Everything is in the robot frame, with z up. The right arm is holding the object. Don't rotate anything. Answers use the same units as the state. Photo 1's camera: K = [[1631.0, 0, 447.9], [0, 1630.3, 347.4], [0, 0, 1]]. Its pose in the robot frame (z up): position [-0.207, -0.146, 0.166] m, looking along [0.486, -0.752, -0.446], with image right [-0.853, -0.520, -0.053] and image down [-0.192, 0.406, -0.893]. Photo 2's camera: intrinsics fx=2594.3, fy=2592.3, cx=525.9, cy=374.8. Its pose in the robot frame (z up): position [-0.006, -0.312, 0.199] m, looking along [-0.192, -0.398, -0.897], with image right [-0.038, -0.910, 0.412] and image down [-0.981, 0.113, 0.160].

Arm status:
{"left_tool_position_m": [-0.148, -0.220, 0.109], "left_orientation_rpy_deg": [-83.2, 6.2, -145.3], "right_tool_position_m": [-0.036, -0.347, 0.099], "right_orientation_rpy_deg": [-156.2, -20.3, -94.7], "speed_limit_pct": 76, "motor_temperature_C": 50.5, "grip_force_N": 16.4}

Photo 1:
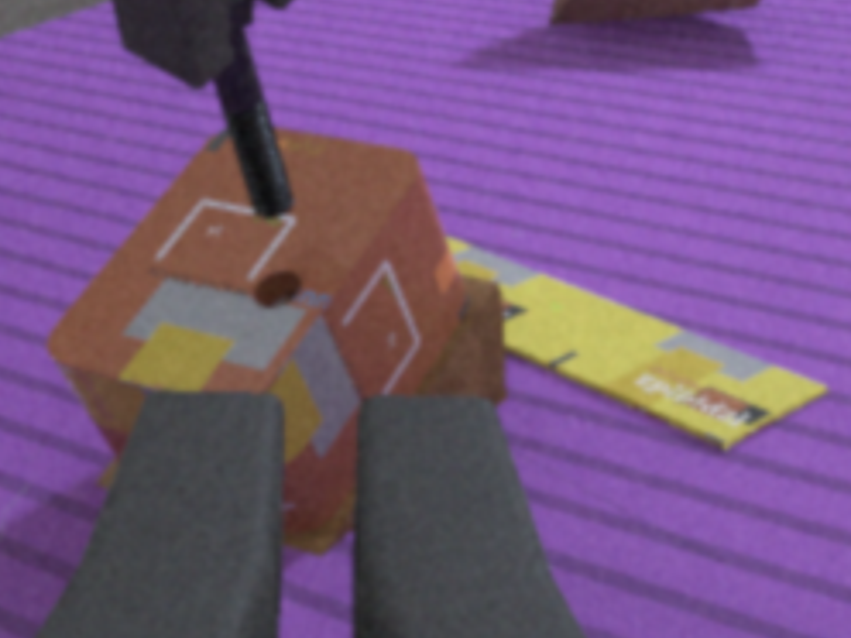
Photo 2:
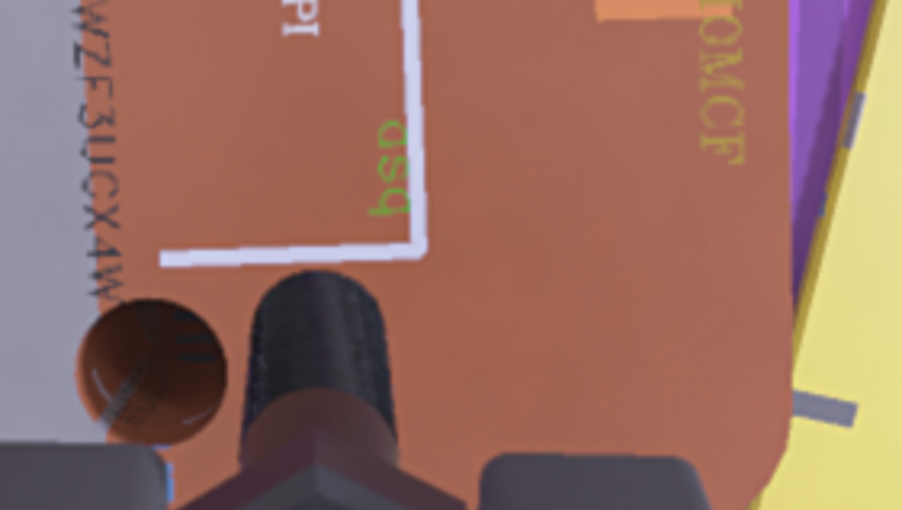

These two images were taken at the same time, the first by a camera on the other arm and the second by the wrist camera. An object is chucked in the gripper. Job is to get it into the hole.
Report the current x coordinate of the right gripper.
-0.036
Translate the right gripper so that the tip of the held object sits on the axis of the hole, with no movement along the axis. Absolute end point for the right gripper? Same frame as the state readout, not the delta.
[-0.040, -0.337, 0.095]
